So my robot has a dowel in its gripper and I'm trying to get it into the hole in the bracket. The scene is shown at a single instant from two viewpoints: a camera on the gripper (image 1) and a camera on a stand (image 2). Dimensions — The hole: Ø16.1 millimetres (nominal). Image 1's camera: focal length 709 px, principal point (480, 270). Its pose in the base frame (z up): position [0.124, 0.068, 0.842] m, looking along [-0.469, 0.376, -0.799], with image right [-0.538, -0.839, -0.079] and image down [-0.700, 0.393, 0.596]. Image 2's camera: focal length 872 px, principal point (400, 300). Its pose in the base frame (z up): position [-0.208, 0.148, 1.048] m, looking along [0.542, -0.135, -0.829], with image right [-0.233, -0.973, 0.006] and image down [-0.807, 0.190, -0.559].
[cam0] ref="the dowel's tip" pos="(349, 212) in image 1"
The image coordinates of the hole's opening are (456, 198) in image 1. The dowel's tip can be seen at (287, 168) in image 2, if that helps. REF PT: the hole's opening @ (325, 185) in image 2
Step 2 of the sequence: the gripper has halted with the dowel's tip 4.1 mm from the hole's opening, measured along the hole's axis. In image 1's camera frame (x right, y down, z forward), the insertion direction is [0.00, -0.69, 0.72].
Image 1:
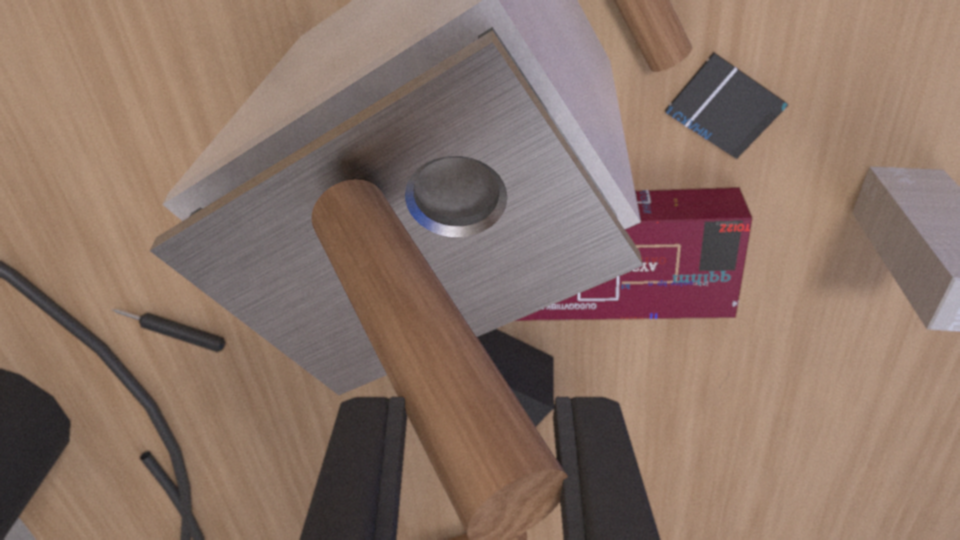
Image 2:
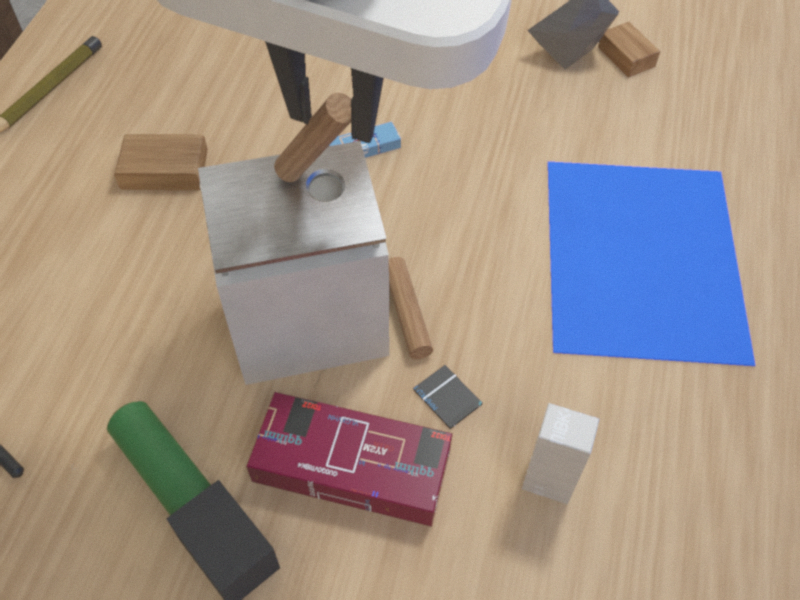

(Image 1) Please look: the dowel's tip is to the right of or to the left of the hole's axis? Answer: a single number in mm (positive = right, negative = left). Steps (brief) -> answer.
Tip at (349, 212), hole at (456, 198)
Gap along the axis ≈ 4.1 mm
Pushed straight in, it lands at (352, 198)
Its miss has a component of 103.1 px left
Scale that way ≈ 5.43 px/mm
Offset = 103.1 / 5.43 = 19.0 mm
Answer: -19.0
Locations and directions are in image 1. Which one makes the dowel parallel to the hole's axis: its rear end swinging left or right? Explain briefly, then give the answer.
Tip at (349, 212)
50 mm back along its center line: (467, 418)
If it were straight, that would be at (298, 455)
The difference has a component of 163.6 px right
At about 7.59 px/mm, that's 163.6 / 7.59 = 21.6 mm
Its rear end leans asin(21.6 / 50) = 26° that way, so its tip points left
Answer: Left
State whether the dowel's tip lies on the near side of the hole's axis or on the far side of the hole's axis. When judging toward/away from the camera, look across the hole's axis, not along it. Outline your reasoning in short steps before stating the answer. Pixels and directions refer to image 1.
Image 1: tip at (349, 212), hole at (456, 198)
Image 2: tip at (287, 168), hole at (325, 185)
Let g be the gap along the axis, d the offset away from image 1's camera, and s the offset to the right in image 1
s ≈ -19.0 mm
In image 1 it looks 3.4 mm out along the axis: 0.62 g + 0.78 d + 0.09 s = 3.4
In image 2 it looks 9.0 mm out along the axis: 0.55 g - 0.69 d - 0.48 s = 9.0
Solving: g = 4.0 mm, d = 3.4 mm
Answer: Far side
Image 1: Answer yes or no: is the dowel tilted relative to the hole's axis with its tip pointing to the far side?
Yes
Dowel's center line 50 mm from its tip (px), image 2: (328, 122)
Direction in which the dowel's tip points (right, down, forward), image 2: [-0.46, 0.27, 0.85]
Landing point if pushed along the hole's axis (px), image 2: (288, 173)
